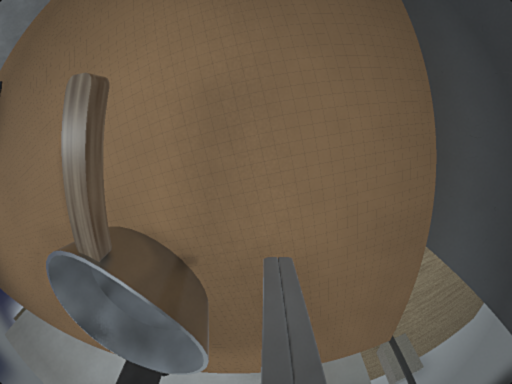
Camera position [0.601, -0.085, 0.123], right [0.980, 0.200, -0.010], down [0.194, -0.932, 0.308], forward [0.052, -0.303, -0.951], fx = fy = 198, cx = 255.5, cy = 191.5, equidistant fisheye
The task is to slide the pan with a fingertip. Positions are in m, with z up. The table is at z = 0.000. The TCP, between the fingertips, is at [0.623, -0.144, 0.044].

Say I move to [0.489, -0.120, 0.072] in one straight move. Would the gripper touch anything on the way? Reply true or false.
false
